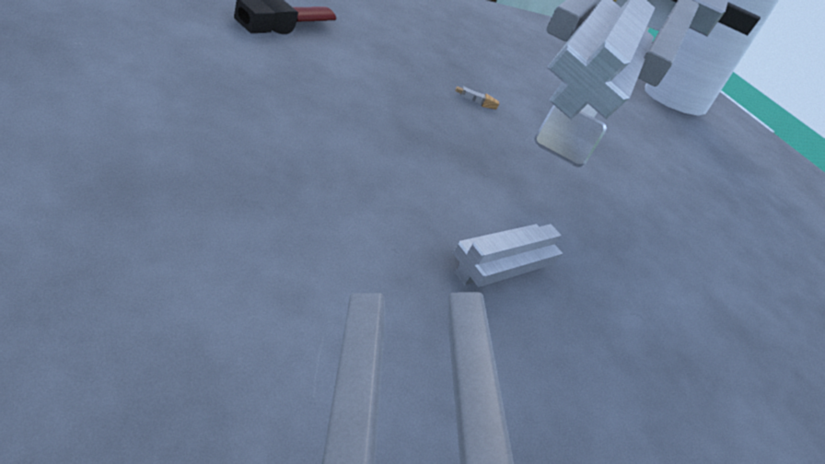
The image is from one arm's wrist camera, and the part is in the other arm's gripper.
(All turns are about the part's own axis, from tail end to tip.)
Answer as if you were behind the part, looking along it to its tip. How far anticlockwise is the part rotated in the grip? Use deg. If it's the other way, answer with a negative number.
15
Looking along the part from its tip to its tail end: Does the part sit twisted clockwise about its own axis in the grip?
Yes
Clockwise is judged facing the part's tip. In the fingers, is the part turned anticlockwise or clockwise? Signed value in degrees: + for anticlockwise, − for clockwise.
-15
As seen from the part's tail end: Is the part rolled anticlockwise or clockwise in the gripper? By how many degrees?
Anticlockwise, 15 degrees
